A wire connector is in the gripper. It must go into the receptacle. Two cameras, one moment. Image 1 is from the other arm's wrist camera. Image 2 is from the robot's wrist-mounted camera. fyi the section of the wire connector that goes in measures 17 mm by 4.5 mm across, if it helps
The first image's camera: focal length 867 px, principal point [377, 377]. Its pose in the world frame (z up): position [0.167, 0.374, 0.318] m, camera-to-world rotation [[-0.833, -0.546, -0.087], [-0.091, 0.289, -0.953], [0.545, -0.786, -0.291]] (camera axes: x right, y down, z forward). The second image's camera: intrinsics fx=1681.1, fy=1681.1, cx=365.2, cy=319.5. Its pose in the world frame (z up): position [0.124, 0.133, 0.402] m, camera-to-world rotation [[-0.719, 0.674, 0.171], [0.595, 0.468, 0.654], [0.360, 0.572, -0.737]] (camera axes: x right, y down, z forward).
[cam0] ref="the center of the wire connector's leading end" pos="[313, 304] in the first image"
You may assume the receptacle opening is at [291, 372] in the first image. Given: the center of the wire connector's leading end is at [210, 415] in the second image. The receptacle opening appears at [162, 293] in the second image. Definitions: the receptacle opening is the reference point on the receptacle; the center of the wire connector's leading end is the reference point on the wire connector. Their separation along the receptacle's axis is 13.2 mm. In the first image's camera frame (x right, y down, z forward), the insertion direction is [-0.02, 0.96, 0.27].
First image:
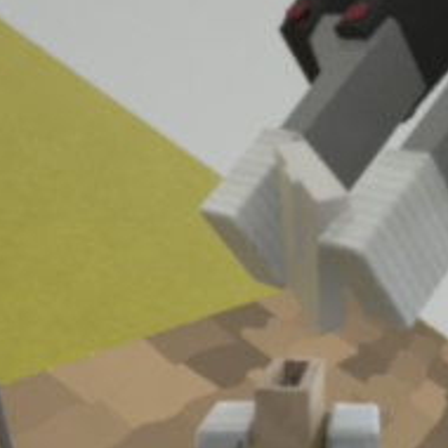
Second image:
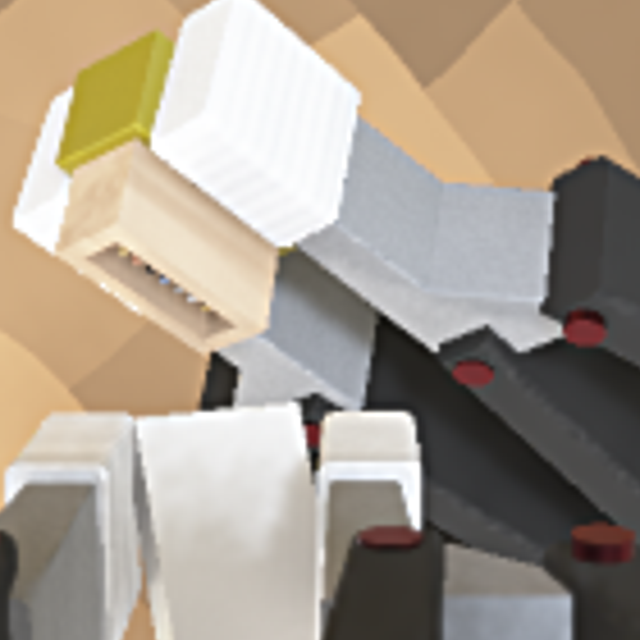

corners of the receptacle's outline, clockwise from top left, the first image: [284, 359], [310, 360], [298, 386], [269, 385]
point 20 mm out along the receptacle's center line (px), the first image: [289, 258]
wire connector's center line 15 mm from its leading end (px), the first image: [311, 224]
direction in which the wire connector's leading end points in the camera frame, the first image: [-0.03, 0.76, 0.65]
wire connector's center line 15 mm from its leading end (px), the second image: [238, 566]
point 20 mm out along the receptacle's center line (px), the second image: [128, 465]
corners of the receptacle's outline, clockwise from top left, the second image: [83, 257], [117, 242], [237, 326], [203, 339]
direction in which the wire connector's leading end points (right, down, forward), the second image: [-0.20, -0.95, 0.26]
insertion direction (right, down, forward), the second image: [0.10, -0.83, 0.55]
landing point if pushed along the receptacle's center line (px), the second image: [229, 304]
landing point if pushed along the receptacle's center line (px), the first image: [313, 381]
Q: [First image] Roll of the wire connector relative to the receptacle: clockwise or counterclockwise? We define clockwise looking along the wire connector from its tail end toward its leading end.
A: counterclockwise
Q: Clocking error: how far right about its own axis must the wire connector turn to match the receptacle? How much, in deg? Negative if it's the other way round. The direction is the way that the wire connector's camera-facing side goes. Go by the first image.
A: -27
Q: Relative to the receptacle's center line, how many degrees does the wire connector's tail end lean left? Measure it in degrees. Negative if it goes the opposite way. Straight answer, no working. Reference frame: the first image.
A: 1
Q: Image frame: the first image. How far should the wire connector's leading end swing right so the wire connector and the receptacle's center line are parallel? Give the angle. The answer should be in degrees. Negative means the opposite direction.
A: -1
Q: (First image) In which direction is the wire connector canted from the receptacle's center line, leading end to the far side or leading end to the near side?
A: far side
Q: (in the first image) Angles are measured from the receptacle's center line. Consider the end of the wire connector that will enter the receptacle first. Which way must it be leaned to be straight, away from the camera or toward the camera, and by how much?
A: Toward the camera, 25°
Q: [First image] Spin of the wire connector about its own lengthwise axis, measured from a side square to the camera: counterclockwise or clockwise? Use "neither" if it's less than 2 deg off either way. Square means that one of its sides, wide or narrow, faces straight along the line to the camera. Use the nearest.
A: counterclockwise
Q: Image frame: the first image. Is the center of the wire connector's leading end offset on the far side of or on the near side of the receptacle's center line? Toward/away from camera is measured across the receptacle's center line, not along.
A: near side
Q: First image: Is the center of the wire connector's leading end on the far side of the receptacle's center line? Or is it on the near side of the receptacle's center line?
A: near side
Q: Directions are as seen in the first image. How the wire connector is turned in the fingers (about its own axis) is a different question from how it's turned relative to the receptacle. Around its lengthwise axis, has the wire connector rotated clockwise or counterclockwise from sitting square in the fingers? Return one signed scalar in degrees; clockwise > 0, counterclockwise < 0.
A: 25
